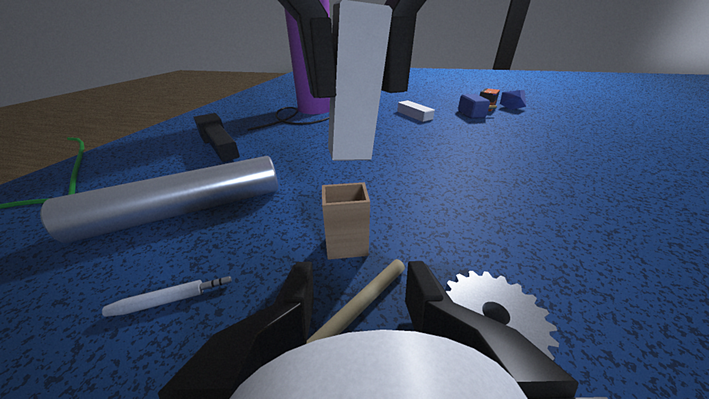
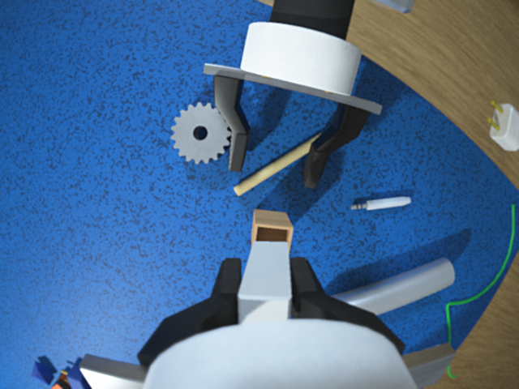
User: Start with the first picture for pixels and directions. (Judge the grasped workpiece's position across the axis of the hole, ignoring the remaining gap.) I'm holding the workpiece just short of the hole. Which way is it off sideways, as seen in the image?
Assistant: Right.
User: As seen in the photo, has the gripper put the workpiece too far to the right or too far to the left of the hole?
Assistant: It has put it too far to the right.
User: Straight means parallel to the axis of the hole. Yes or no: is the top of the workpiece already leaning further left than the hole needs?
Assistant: no
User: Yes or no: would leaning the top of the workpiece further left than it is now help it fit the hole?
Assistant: yes
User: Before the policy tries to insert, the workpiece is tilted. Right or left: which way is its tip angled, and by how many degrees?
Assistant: Left, 6 degrees
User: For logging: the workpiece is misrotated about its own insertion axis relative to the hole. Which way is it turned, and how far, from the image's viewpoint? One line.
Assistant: counterclockwise 7 degrees
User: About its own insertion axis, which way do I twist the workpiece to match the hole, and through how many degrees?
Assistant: Clockwise, through 7 degrees.
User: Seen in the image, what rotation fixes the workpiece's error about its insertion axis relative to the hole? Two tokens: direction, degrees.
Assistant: clockwise 7
